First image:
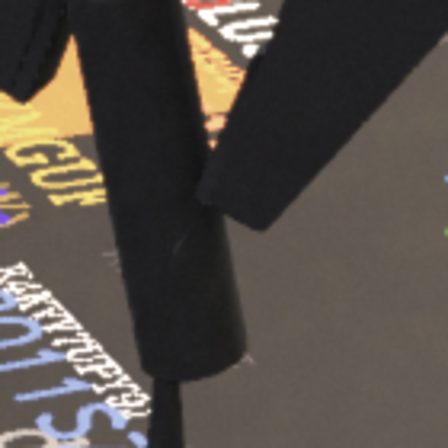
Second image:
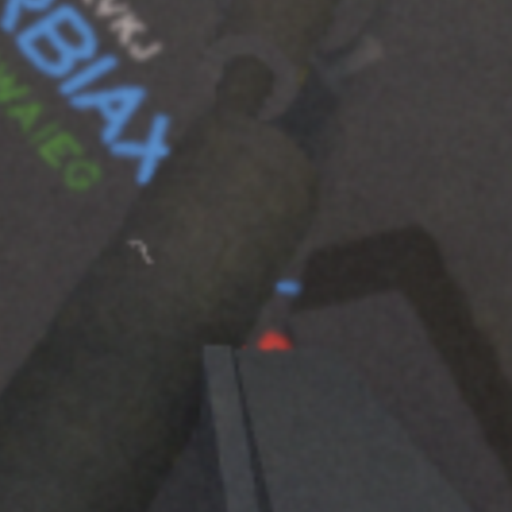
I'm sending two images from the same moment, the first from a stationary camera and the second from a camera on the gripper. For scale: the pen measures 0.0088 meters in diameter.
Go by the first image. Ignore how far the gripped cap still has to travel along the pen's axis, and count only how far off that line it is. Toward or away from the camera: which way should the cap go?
Away from the camera

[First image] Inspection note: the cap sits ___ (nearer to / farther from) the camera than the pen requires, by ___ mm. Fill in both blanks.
Nearer to, 1.0 mm

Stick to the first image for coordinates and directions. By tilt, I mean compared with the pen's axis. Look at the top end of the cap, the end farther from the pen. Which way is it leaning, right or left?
Left

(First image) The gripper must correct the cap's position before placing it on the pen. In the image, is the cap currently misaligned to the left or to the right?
To the right

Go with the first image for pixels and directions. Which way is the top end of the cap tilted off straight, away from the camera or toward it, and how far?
Toward the camera, 3 degrees

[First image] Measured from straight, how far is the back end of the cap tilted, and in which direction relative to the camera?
3°, toward the camera

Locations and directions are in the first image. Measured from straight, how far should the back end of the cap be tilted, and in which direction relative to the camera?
3°, away from the camera
